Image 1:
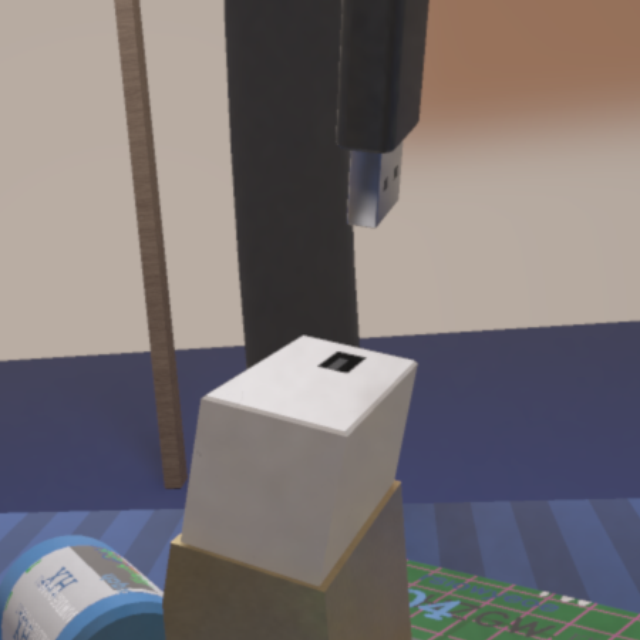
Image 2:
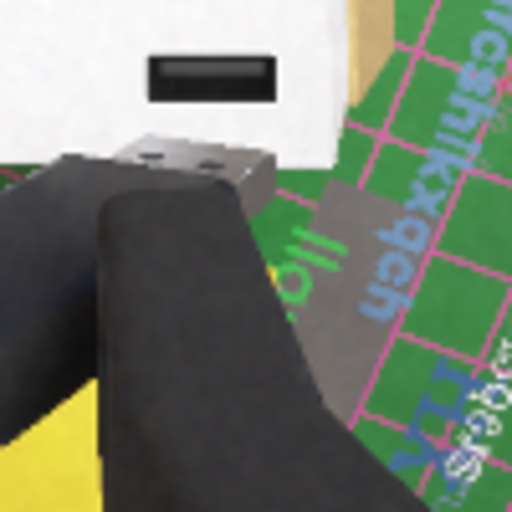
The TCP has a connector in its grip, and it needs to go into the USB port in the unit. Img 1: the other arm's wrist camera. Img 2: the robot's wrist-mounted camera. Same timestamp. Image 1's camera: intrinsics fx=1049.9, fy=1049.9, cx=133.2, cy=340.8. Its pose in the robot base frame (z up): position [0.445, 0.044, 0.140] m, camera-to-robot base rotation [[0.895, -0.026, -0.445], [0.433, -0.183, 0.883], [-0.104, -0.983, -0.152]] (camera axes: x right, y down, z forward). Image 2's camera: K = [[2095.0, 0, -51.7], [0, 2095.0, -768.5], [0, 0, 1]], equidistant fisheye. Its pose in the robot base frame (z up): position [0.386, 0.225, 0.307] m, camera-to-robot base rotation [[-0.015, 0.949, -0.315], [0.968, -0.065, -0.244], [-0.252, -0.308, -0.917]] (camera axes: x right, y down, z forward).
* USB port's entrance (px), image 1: (342, 361)
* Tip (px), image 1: (373, 212)
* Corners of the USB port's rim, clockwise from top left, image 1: (316, 366), (337, 350), (367, 357), (347, 374)
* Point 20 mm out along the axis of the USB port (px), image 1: (365, 233)
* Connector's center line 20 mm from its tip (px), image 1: (381, 80)
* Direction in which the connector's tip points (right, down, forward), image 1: [0.05, 0.87, 0.49]
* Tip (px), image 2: (209, 166)
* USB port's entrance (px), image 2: (210, 78)
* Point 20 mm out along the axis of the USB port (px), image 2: (179, 154)
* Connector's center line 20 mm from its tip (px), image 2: (98, 244)
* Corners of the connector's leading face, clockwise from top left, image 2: (145, 131), (277, 150), (276, 200), (144, 180)
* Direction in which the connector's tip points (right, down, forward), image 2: [0.52, 0.09, 0.85]
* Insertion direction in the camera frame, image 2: [0.25, 0.06, 0.97]
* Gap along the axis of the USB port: 22.9 mm
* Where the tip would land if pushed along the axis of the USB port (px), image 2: (242, 78)
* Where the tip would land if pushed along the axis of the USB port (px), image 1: (346, 358)
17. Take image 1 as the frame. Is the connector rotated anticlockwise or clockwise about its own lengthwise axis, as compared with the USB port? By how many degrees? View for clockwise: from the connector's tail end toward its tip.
2° clockwise
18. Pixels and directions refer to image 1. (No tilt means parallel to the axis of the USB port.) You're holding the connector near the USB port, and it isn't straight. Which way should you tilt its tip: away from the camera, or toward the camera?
toward
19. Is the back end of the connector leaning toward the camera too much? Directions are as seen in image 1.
Yes
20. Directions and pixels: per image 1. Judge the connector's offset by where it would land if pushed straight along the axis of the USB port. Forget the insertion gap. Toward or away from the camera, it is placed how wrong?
Too far away from the camera
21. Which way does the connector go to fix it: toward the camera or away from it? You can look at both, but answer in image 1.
Toward the camera, 2.9 mm.
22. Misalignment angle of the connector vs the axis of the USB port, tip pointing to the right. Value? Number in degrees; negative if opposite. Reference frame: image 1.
6
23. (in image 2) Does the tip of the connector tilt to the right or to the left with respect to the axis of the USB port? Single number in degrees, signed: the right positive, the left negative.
17
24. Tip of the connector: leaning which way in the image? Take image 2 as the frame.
Right
